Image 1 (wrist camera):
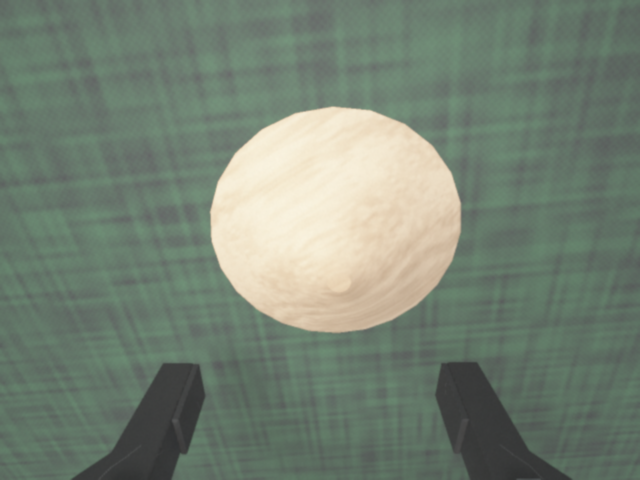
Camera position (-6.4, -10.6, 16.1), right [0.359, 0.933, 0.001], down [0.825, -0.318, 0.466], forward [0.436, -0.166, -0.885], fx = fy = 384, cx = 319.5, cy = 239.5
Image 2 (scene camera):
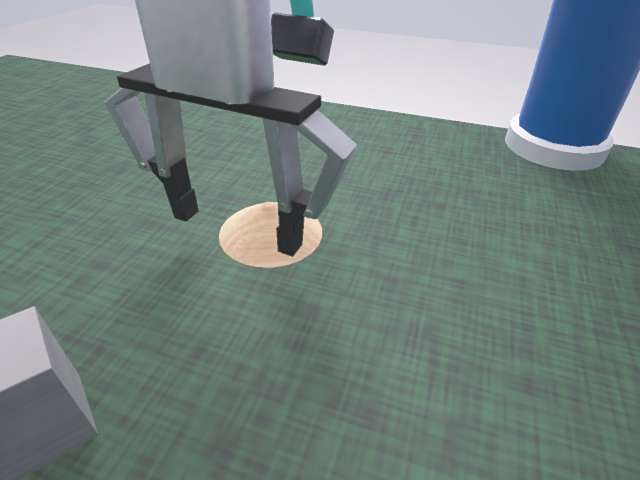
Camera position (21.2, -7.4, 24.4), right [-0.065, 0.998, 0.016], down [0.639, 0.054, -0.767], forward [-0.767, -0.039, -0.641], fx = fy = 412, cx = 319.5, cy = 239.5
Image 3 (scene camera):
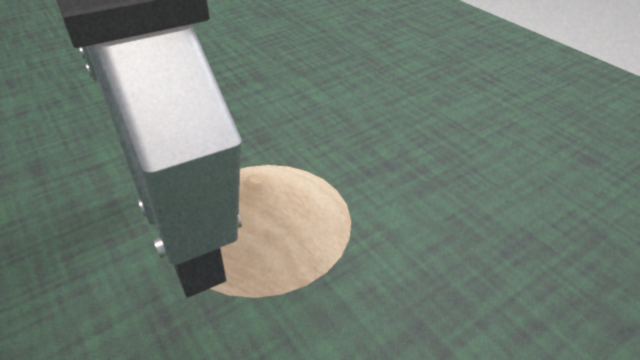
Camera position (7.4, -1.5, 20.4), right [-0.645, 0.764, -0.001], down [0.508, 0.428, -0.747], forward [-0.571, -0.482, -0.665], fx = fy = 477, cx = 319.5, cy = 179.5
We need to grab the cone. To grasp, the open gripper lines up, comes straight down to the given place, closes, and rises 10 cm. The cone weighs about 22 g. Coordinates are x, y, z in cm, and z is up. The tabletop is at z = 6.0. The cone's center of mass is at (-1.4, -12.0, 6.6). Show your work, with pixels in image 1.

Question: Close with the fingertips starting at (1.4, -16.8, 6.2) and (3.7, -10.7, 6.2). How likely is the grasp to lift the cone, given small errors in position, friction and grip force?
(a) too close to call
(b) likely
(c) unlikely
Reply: Open fingertips: (230, 352) and (423, 351)
Their height above the table: 0.2 cm
Way in: clear.
Between the pads: nothing. They close 0.4 cm to the side of it.
Answer: c
